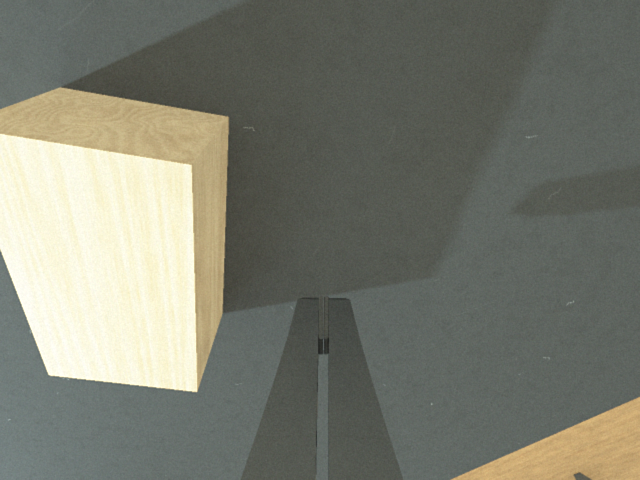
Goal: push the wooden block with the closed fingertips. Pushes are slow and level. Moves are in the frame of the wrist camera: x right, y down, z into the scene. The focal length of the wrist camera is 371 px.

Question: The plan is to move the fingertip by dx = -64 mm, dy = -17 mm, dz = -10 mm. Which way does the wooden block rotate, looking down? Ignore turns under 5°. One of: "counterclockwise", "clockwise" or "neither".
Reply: counterclockwise

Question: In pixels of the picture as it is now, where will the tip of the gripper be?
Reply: [122, 256]

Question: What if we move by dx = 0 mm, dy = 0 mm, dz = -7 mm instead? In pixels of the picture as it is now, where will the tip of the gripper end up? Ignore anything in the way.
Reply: [324, 308]

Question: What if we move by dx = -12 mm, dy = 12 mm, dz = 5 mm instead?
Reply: [289, 335]
